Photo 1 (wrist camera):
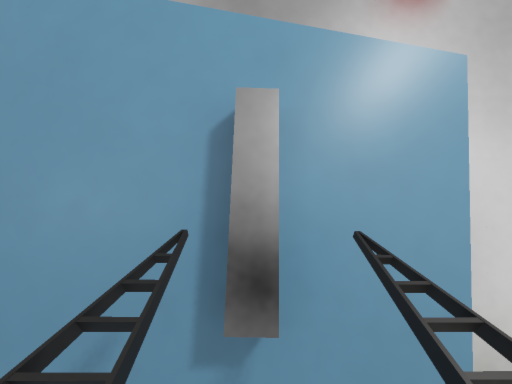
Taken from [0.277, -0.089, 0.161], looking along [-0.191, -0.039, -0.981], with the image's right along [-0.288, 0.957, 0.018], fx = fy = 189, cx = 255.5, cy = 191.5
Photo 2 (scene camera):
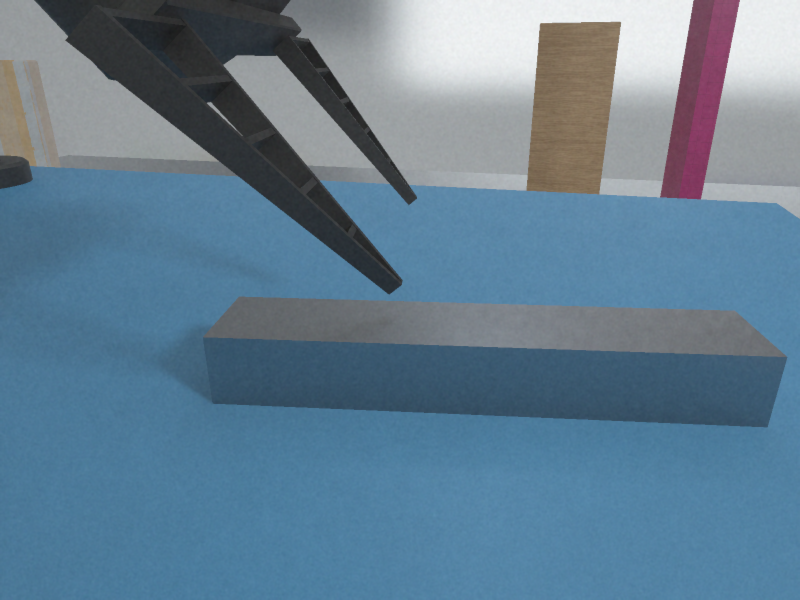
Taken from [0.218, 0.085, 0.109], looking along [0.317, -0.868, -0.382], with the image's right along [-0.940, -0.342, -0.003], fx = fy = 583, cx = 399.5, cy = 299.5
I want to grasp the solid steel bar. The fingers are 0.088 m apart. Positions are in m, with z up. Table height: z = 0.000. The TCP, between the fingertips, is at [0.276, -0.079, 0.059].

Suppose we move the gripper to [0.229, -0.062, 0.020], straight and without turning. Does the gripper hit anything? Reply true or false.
true
